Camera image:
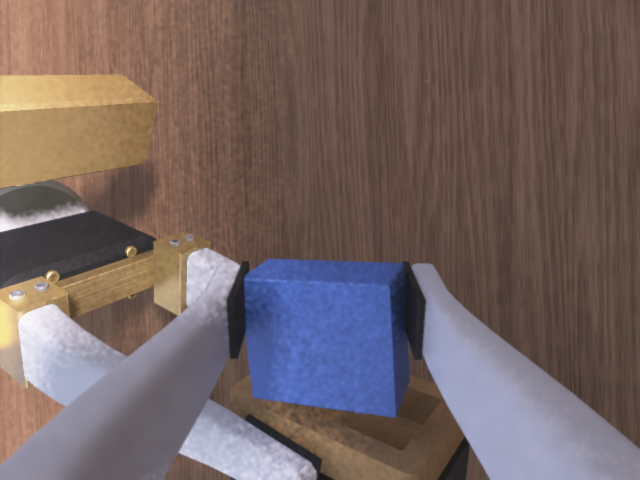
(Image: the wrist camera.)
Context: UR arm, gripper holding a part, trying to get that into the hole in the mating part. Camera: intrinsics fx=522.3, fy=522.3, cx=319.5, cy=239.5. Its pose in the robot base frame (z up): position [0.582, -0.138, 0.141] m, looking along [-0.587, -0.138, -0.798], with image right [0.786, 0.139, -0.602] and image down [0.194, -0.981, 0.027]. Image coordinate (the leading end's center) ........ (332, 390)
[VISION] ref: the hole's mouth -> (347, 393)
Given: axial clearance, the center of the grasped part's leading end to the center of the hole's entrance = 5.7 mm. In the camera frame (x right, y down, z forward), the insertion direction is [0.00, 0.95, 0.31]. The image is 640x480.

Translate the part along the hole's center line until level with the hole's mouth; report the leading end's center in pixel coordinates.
(331, 409)
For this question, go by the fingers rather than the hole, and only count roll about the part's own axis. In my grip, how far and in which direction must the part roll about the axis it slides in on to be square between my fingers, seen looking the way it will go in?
20° counterclockwise
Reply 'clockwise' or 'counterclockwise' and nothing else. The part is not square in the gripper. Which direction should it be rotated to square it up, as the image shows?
counterclockwise
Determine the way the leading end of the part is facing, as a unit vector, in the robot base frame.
[0.10, -0.97, -0.22]
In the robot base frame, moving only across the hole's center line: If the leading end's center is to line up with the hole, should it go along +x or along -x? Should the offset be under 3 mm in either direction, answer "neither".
neither
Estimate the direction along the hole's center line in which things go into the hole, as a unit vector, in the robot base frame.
[0.00, -0.97, -0.22]
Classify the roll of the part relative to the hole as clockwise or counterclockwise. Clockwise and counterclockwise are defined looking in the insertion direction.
Counterclockwise
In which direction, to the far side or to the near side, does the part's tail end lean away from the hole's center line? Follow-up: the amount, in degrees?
Far side, 3°
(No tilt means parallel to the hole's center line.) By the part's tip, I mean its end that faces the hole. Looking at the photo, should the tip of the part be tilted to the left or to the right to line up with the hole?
To the left.
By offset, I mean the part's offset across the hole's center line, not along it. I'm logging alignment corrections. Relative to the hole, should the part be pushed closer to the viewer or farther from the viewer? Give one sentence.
It should be pushed farther from the viewer.
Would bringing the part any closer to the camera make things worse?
Yes
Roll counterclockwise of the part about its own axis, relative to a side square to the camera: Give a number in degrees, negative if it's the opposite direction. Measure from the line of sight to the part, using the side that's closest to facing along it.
-22
